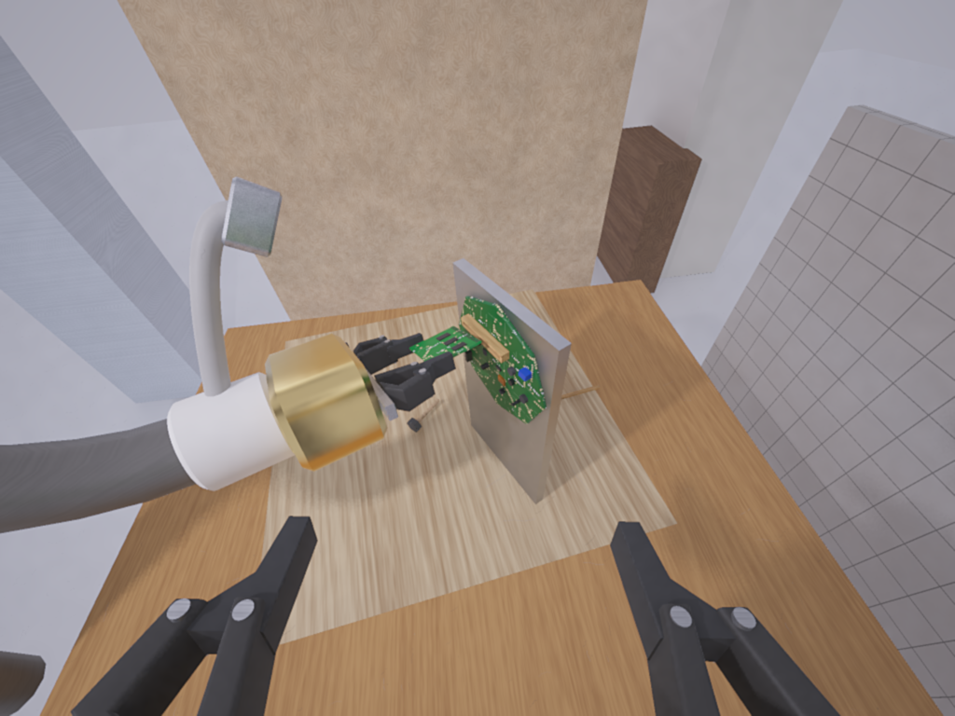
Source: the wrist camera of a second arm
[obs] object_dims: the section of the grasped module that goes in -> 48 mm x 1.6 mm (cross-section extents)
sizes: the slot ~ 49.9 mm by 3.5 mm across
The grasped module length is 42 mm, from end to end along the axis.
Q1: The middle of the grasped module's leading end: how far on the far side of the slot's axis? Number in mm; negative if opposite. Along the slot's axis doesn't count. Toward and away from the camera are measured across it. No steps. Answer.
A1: 8

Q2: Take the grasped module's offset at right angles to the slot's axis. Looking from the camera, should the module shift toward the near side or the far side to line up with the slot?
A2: Near side

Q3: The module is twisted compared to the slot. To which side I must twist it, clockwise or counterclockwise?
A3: Clockwise

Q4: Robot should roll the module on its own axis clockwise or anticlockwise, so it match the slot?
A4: clockwise

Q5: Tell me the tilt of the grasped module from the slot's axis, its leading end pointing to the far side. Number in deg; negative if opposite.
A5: -2.2

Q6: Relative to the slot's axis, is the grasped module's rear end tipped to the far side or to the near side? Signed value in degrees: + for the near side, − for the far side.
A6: -2.2
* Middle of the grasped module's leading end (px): [466, 333]
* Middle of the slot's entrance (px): [480, 339]
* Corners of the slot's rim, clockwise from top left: [462, 320], [499, 356], [499, 359], [463, 323]
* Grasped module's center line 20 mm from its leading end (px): [445, 344]
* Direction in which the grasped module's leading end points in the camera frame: [0.84, -0.46, 0.30]
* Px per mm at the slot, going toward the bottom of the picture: 1.3
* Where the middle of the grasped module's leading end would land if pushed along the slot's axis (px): [472, 330]
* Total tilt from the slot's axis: 2.3 degrees
